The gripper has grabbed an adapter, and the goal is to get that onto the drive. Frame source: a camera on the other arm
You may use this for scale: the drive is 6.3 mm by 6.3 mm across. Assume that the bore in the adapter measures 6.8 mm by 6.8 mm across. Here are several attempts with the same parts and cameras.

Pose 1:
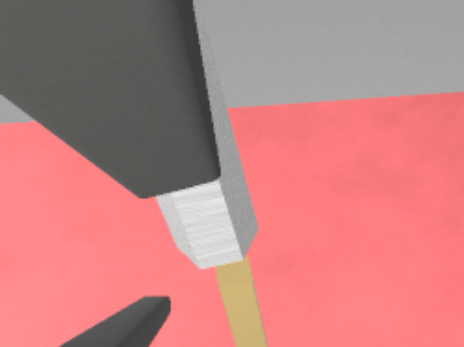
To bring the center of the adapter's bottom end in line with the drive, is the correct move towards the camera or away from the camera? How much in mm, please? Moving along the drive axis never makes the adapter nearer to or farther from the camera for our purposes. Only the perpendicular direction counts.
1.2 mm away

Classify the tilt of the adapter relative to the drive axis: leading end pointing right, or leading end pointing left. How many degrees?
3° right

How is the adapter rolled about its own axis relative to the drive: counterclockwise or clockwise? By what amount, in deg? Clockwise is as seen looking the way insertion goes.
0°
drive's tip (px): (233, 271)
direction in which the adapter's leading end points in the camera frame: [0.07, 0.59, 0.80]
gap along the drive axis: 10.9 mm

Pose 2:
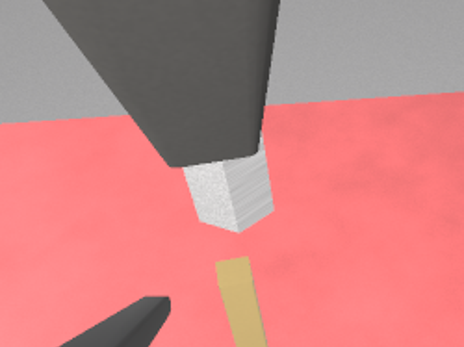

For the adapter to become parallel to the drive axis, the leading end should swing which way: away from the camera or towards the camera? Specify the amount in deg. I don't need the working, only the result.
7° towards

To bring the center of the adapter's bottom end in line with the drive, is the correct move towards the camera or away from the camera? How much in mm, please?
1.7 mm towards

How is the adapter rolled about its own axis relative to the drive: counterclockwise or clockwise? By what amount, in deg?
28° counterclockwise
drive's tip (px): (233, 271)
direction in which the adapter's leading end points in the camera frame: [0.00, 0.50, 0.86]
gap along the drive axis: 16.2 mm

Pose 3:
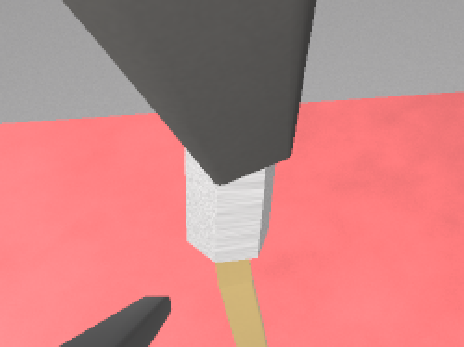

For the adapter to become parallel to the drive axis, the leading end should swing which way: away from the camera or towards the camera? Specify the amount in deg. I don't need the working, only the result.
3° away

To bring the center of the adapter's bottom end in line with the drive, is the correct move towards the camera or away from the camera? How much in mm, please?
1.2 mm away

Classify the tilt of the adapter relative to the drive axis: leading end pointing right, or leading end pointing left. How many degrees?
12° left

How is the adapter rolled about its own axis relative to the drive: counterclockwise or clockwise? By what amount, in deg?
7° counterclockwise
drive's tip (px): (233, 271)
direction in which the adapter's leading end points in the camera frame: [-0.16, 0.67, 0.72]
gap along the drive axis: 10.8 mm

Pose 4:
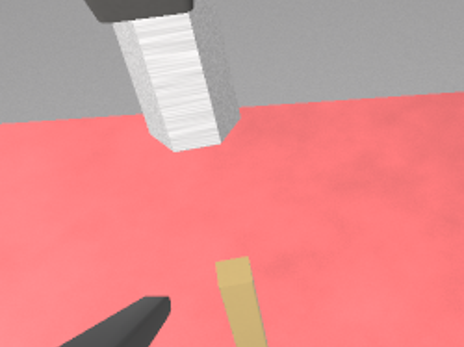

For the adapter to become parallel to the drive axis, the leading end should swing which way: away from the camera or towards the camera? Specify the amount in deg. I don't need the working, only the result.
7° away

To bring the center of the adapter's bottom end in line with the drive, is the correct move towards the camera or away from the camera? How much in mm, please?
6.3 mm towards

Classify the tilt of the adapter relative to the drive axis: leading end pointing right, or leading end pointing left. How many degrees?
1° right

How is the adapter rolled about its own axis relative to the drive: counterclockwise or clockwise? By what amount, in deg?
1° clockwise
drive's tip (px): (233, 271)
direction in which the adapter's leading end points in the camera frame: [0.08, 0.68, 0.72]
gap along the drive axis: 28.7 mm

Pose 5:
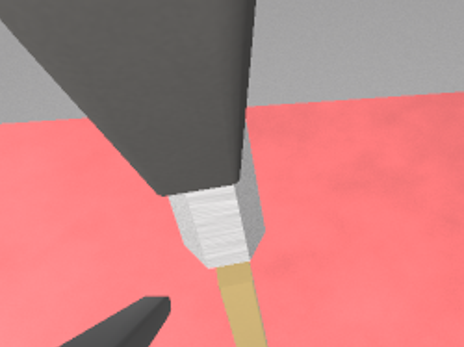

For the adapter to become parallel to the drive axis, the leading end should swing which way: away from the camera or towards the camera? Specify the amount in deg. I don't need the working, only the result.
0°

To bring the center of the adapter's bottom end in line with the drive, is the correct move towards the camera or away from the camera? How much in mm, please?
0.0 mm

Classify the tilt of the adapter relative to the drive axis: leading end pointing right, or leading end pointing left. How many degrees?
0°

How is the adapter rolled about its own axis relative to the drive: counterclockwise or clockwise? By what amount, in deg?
0°
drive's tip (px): (233, 271)
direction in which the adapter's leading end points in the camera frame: [0.02, 0.60, 0.80]
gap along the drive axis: 9.0 mm

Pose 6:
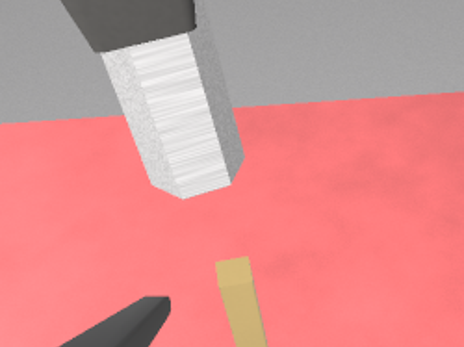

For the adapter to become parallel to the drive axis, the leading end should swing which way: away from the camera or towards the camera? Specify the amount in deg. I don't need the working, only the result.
11° away

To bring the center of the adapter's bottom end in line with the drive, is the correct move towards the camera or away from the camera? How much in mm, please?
3.6 mm away

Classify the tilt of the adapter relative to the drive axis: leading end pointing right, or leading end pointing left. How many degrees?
3° right

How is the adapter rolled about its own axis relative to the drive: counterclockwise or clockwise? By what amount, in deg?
8° counterclockwise
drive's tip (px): (233, 271)
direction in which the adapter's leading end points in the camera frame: [0.12, 0.72, 0.68]
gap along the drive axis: 28.3 mm
